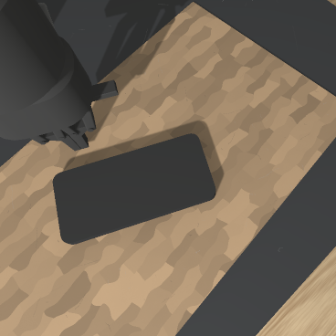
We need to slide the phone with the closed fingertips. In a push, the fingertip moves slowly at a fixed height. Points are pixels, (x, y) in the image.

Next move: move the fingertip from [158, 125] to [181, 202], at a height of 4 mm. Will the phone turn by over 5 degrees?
Yes.

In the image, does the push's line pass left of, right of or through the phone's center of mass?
Right of it

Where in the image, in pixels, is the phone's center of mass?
[134, 186]
